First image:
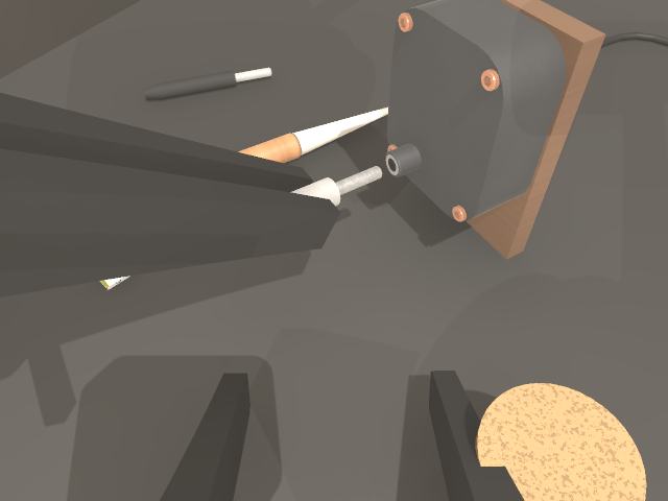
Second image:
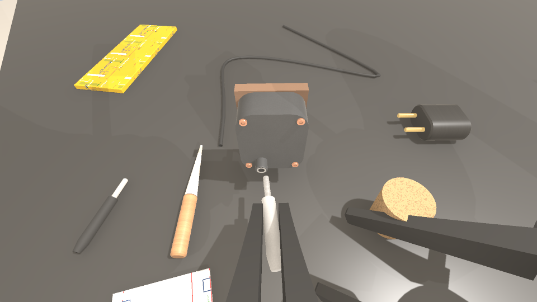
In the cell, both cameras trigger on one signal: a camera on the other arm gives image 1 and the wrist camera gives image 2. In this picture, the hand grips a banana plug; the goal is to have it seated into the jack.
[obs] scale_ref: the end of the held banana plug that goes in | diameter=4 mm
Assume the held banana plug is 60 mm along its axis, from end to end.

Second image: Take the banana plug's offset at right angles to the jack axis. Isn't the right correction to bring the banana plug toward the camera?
No

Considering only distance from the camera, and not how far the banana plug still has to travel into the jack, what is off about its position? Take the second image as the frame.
It is too close to the camera

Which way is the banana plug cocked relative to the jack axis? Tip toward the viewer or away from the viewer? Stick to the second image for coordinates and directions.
Away

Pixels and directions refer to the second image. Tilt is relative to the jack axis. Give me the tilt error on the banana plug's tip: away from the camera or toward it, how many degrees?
Away from the camera, 4.9°

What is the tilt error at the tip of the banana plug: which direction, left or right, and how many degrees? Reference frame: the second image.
Left, 5.1°

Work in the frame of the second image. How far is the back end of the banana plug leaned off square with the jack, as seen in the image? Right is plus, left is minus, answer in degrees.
5.1°

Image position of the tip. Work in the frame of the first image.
(379, 171)

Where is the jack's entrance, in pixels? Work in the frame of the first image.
(392, 164)

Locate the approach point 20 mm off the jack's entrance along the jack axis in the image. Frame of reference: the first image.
(338, 186)

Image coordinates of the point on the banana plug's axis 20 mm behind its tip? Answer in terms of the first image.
(326, 193)

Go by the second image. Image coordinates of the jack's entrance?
(261, 170)

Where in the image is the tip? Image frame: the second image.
(265, 176)

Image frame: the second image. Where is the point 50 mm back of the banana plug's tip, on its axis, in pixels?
(274, 251)

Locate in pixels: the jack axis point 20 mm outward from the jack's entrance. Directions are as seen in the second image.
(261, 195)

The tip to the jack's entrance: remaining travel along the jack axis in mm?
7.2 mm

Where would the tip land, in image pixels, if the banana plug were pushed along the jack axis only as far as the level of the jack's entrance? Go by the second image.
(265, 168)

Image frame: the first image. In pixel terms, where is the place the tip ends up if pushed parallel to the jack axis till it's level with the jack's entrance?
(398, 163)
